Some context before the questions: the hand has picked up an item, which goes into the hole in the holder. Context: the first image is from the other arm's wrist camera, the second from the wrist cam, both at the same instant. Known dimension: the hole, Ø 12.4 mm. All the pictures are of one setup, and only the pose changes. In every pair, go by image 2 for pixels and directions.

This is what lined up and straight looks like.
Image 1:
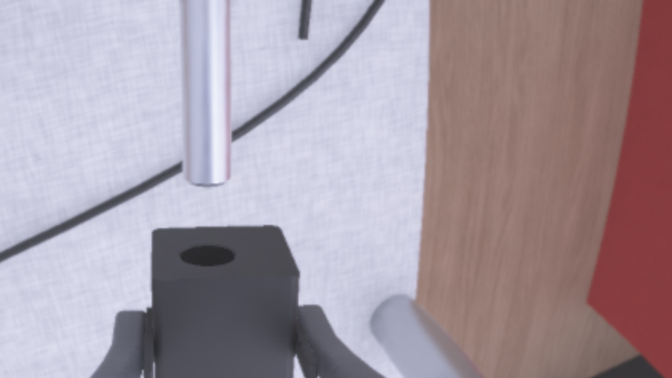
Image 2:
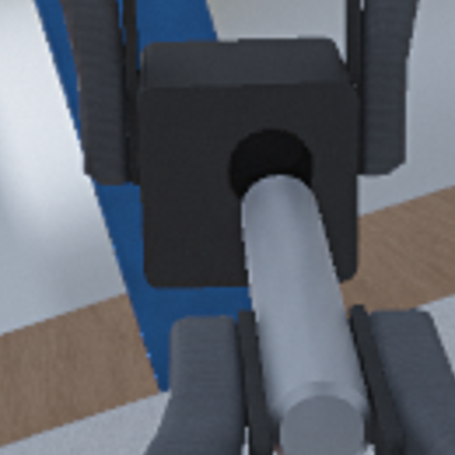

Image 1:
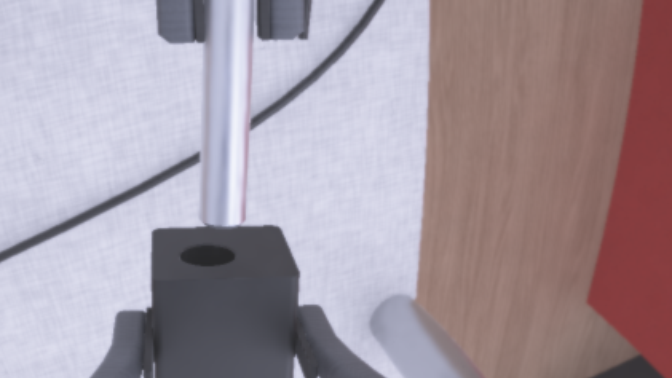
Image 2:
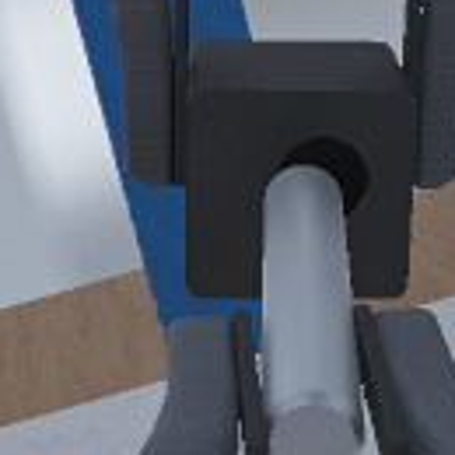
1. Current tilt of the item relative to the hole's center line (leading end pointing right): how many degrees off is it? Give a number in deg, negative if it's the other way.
2.4
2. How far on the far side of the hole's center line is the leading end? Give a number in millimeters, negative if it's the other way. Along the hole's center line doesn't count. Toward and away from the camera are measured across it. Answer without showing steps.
-0.6
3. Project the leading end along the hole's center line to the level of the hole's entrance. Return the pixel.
[300, 181]
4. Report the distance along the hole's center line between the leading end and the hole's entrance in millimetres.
7.4 mm
